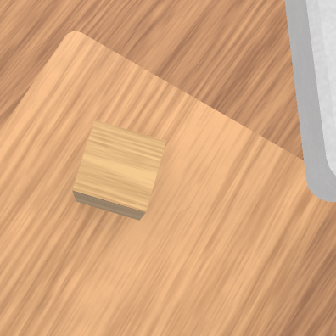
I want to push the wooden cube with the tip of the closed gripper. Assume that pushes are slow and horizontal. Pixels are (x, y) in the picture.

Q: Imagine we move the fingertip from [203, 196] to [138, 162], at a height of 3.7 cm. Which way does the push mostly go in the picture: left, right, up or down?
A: left

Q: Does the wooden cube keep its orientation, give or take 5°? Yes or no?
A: No
